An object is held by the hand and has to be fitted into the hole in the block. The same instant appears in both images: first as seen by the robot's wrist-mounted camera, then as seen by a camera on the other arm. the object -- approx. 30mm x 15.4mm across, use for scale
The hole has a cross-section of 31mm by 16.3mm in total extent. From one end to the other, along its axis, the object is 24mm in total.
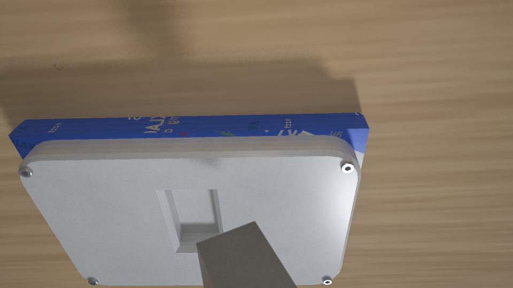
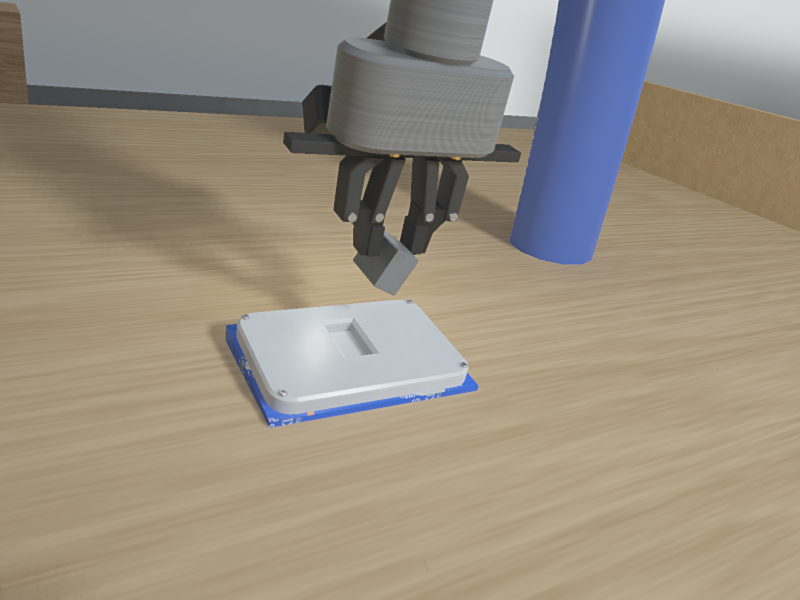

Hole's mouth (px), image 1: (194, 224)
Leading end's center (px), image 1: (228, 266)
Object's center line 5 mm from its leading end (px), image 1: (236, 282)
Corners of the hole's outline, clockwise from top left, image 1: (162, 194), (211, 193), (220, 249), (179, 249)
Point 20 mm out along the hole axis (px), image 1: (183, 275)
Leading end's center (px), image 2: (372, 278)
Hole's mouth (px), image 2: (349, 336)
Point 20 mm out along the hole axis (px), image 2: (355, 305)
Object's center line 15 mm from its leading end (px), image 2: (388, 255)
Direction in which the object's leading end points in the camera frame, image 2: [-0.56, 0.80, 0.21]
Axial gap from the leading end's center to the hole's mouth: 26.6 mm
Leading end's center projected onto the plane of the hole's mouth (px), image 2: (364, 318)
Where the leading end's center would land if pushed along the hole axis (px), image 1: (235, 194)
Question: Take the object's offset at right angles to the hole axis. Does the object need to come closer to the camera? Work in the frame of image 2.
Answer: Yes.
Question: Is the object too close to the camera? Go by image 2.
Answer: No.
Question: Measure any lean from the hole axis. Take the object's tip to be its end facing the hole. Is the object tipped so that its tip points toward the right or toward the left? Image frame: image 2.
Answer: Its tip points toward the left.
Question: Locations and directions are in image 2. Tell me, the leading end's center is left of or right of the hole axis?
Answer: Right
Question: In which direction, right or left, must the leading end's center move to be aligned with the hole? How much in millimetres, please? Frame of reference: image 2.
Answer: 6.5 mm left
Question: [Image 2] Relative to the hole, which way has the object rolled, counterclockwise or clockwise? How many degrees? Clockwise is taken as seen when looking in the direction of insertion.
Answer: 2° clockwise
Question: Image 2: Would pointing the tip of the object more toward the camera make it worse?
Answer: Yes
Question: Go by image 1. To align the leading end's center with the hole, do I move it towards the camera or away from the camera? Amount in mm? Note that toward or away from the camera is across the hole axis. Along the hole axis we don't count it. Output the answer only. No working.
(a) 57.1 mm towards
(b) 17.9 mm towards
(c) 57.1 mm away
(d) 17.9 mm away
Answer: d
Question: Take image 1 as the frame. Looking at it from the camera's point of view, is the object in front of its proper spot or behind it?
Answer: front
